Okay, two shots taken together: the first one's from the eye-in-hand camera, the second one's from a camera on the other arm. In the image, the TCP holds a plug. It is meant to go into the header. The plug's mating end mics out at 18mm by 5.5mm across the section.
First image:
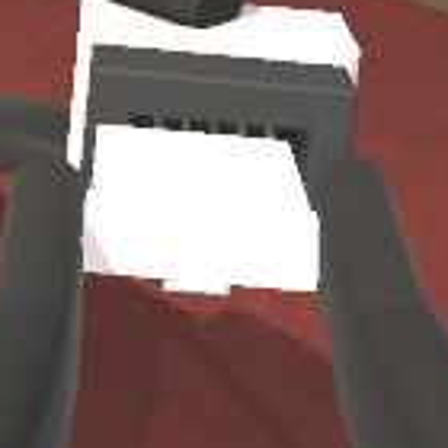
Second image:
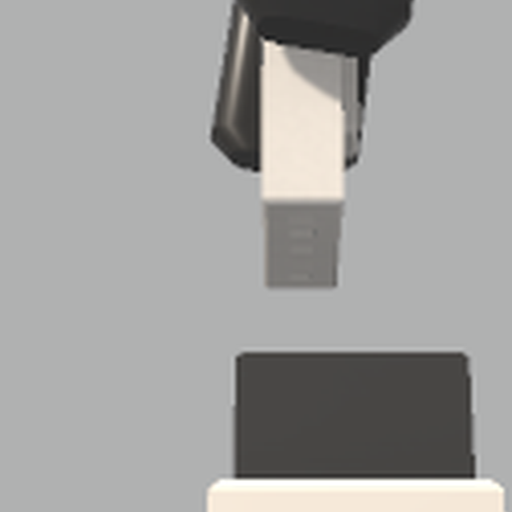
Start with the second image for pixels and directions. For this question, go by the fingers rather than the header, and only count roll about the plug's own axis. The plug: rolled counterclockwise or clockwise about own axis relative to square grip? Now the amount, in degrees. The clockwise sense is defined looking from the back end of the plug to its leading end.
6 deg clockwise

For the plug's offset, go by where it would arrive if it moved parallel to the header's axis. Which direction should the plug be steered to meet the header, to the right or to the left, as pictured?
It should be steered to the right.

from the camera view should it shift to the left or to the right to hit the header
to the right

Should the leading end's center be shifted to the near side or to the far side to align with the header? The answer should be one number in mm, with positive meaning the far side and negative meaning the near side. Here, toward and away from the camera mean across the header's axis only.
3.8

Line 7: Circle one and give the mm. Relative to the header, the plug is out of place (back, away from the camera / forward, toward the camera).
Forward, toward the camera, 3.8 mm
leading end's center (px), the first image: [189, 159]
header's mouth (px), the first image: [217, 150]
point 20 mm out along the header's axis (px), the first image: [233, 239]
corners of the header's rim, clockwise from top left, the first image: [129, 113], [310, 130], [304, 187], [124, 170]
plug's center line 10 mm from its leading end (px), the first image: [195, 204]
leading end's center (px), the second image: [301, 249]
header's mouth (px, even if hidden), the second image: [345, 408]
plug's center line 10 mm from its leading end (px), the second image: [300, 121]
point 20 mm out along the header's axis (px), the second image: [340, 147]
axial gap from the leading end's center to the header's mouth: 10.5 mm
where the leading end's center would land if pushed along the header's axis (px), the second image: [302, 394]
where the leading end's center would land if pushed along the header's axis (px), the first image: [184, 118]
